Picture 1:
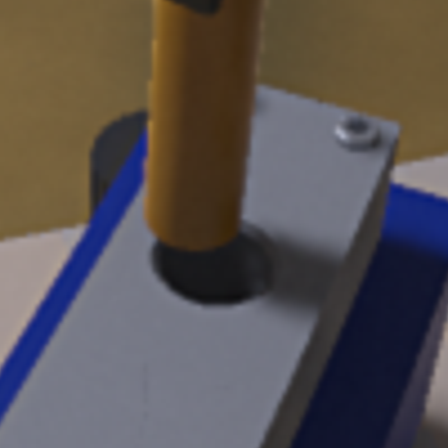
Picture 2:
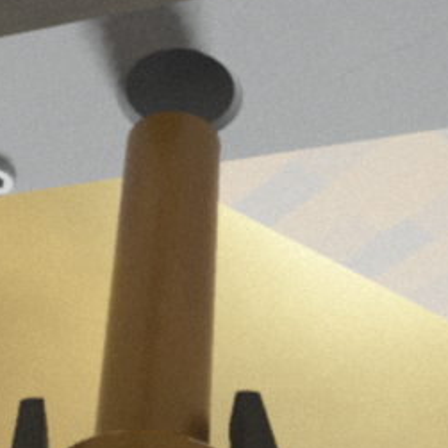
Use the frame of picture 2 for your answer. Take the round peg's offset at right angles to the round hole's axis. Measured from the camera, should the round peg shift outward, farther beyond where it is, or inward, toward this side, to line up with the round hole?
Inward
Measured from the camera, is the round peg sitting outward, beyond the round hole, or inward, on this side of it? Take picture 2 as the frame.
Outward
